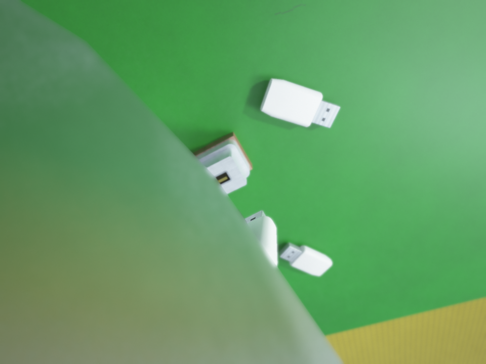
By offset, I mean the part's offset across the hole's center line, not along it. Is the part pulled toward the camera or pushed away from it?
pulled
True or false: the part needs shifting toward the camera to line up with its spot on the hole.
False
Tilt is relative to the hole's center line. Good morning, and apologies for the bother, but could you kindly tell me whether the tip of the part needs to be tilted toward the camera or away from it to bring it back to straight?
Toward
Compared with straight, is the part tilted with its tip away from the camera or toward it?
It's tilted with its tip away from the camera.
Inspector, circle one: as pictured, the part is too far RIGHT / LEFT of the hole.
Right
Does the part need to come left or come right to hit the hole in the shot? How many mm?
Left, 15 mm
